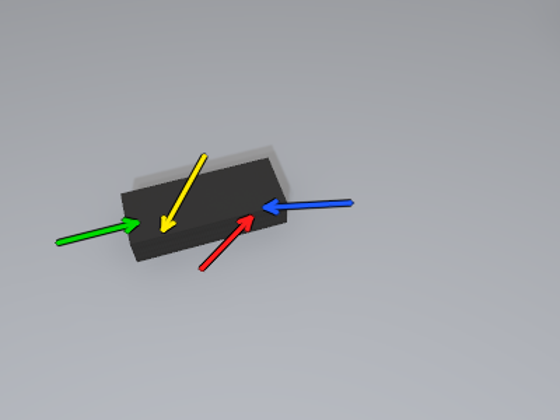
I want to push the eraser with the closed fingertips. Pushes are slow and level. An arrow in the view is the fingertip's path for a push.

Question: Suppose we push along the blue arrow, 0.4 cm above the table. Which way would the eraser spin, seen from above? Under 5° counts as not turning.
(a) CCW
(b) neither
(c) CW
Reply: b
